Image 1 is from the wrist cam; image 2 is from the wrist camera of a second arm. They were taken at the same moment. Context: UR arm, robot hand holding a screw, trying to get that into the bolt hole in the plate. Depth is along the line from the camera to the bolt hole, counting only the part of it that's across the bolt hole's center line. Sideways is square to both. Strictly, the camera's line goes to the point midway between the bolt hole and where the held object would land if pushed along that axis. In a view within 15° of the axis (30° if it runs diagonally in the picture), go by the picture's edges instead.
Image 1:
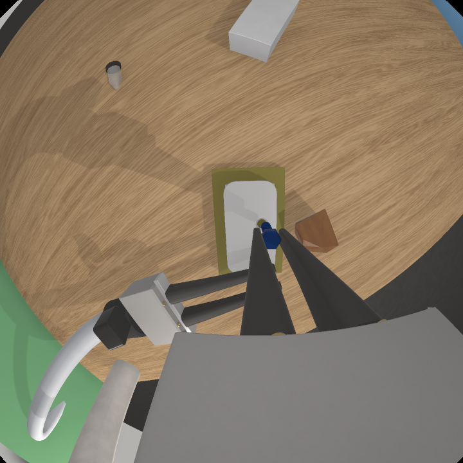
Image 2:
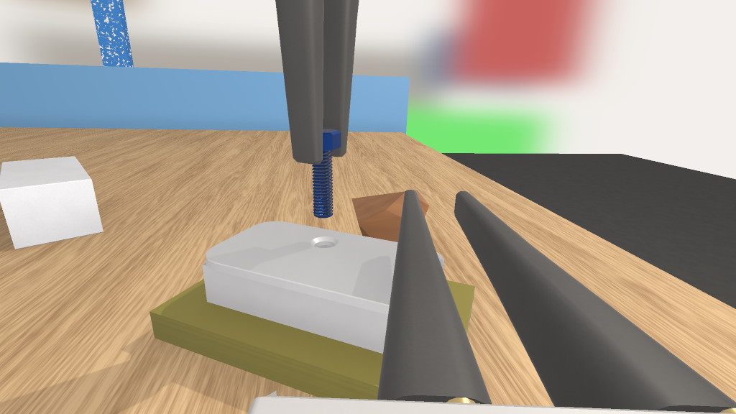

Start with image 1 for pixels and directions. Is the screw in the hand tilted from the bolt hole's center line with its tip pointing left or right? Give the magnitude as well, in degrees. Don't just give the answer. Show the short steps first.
Tip at (265, 226)
30 mm back along its center line: (269, 235)
If it were straight, that would be at (270, 235)
The difference has a component of 0.7 px left
At about 1.15 px/mm, that's 0.7 / 1.15 = 0.6 mm
Its tail end leans asin(0.6 / 30) = 1° that way, so its tip points right
Answer: 1 deg right
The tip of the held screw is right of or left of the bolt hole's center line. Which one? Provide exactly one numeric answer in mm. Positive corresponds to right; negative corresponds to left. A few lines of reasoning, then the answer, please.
Tip at (265, 226), bolt hole at (262, 224)
Gap along the axis ≈ 13.8 mm
Pushed straight in, it lands at (264, 222)
Its miss has a component of 2.4 px right
Scale that way ≈ 0.92 px/mm
Offset = 2.4 / 0.92 = 2.6 mm
Answer: 2.6
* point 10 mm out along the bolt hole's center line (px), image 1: (263, 226)
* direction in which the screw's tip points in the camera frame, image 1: [0.05, -0.33, 0.94]
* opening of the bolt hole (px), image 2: (324, 242)
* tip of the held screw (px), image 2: (323, 214)
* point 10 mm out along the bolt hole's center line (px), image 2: (324, 223)
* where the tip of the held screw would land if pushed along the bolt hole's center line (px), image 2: (323, 240)
